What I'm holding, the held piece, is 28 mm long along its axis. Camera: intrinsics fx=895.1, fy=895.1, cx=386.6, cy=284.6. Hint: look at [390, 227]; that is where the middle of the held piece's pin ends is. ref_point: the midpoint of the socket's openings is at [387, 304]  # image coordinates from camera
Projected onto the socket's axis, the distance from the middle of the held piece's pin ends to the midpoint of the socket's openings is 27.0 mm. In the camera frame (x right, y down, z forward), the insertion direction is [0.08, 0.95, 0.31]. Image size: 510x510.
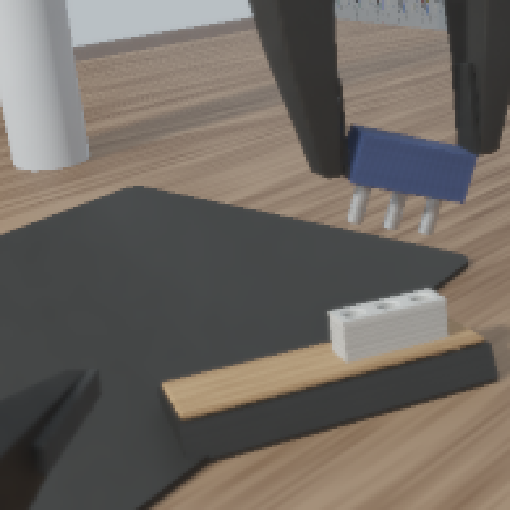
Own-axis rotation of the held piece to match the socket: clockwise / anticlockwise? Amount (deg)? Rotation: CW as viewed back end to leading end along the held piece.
Anticlockwise, 4°
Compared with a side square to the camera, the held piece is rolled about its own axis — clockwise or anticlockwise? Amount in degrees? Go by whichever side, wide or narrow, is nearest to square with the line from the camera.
Anticlockwise, 25°
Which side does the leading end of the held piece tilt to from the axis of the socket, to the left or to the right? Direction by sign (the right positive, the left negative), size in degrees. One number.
-19
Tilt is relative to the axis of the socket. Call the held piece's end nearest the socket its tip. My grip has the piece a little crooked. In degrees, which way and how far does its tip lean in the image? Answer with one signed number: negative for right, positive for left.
19°
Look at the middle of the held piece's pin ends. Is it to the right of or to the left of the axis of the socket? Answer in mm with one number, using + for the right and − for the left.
+3.0
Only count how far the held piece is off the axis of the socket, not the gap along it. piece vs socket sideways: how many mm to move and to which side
3.0 mm, left
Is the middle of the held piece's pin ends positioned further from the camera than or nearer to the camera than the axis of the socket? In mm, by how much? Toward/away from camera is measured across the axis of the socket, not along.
Hard to tell from this view: somewhere between 11.0 mm nearer and 0.0 mm. A closer look or another angle would help.
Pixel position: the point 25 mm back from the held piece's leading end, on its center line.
[412, 148]
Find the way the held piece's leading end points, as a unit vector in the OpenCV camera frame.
[-0.26, 0.92, 0.30]
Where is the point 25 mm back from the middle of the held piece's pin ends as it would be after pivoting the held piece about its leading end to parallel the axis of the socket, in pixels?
[384, 145]
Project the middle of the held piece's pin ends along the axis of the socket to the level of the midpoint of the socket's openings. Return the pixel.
[397, 310]
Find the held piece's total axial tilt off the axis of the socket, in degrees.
19°
